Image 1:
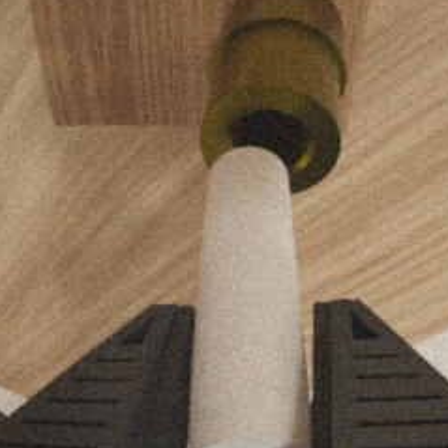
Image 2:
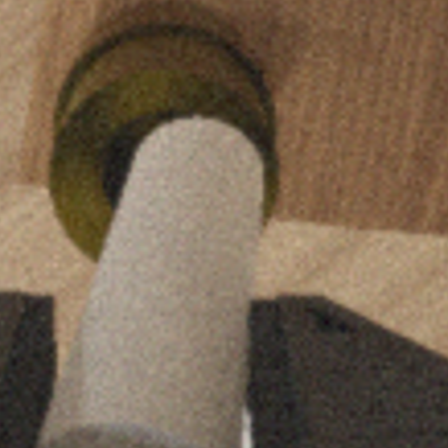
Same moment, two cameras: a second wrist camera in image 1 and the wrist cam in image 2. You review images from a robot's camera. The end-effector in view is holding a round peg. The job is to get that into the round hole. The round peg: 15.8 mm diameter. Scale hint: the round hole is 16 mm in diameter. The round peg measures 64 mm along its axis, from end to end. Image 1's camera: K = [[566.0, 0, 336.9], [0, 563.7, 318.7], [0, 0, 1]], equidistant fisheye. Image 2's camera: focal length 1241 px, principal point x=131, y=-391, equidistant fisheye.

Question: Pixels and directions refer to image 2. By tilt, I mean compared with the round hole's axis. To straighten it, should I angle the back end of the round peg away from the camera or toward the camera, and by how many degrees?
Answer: Toward the camera, 8 degrees
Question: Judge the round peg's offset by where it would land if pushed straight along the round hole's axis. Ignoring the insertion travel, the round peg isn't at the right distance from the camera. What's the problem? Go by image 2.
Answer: It's too close to the camera.
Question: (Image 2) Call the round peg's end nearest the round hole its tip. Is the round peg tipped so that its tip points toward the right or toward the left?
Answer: Its tip points toward the right.
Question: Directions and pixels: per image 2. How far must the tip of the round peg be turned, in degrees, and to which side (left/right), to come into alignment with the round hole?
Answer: 6 degrees, left
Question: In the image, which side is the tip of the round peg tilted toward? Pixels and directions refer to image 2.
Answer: Right
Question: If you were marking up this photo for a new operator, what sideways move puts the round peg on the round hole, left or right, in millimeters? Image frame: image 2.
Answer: Left, 4.1 mm
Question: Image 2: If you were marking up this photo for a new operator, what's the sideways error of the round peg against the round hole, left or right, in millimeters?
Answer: Right, 4.1 mm
